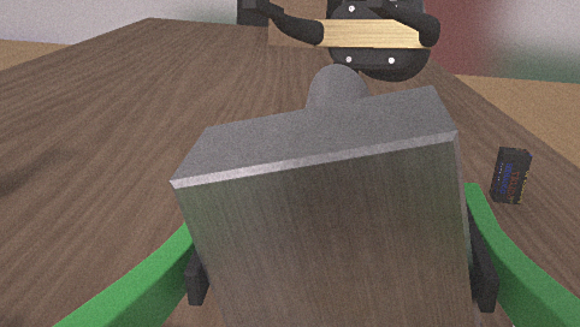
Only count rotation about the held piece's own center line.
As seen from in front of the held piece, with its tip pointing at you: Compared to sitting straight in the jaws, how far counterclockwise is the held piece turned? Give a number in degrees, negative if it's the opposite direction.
-12
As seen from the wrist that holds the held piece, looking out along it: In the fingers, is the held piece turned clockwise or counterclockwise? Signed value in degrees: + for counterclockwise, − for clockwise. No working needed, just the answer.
12
